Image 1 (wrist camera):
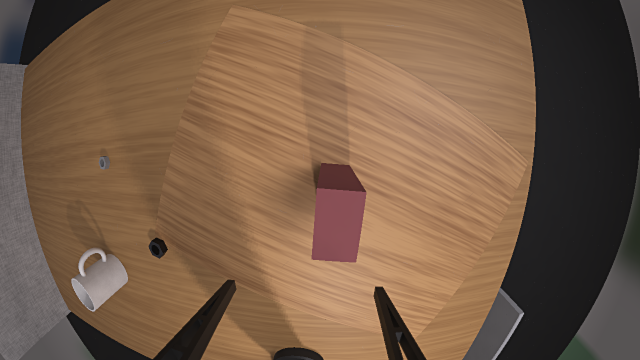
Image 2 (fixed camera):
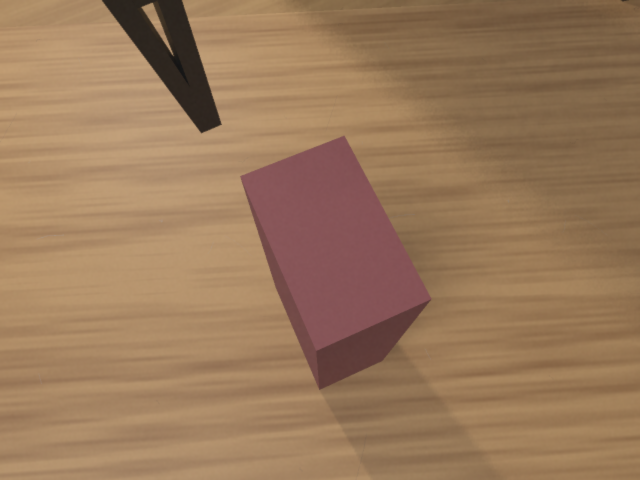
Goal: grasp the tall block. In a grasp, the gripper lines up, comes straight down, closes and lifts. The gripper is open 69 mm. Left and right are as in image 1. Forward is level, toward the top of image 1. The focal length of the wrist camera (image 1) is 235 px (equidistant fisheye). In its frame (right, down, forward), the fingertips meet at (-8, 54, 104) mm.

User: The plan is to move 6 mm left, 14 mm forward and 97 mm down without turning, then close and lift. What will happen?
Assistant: A finger hits the tall block on the way in.

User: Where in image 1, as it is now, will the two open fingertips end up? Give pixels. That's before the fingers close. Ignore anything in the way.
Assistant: (266, 202) and (347, 204)

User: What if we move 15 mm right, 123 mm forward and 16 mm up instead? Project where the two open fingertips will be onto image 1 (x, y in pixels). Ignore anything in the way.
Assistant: (241, 2) and (433, 7)

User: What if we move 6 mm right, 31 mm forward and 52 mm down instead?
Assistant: (265, 197) and (372, 199)

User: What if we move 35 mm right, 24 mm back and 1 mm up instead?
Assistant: (305, 324) and (428, 318)

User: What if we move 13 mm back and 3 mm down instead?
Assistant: (241, 299) and (370, 305)

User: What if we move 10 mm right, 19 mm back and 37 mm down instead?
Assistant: (272, 276) and (376, 278)

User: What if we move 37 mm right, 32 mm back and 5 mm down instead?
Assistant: (310, 326) and (426, 320)
